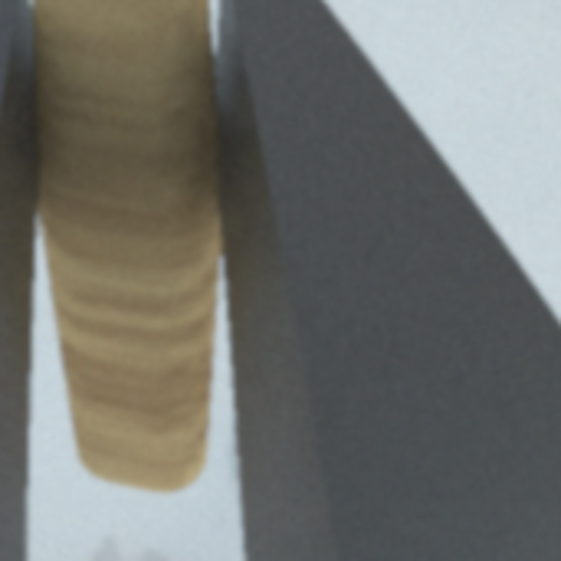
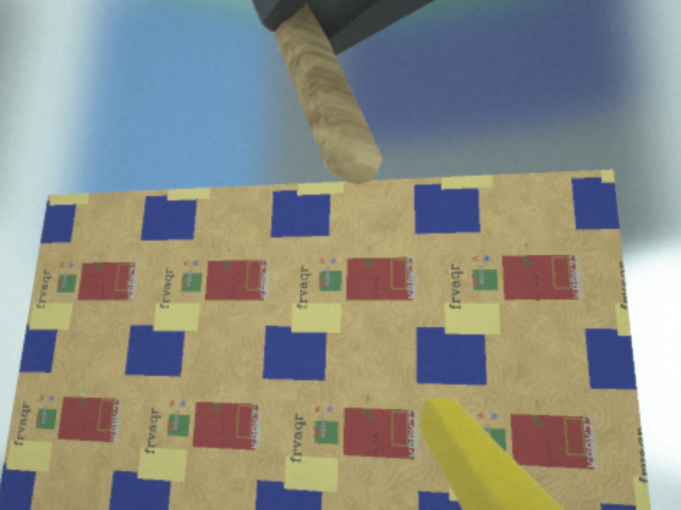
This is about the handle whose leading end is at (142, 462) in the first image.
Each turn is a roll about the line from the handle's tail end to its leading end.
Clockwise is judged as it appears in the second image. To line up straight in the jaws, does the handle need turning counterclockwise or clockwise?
clockwise
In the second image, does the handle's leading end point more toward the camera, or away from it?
toward
